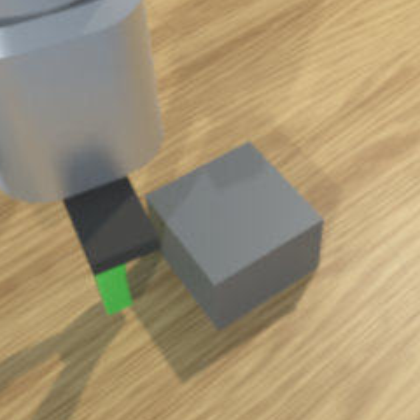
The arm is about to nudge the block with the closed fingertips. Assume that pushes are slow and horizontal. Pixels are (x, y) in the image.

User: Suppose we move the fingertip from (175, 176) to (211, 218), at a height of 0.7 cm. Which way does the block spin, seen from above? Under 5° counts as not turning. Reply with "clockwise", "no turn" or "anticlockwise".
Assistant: no turn
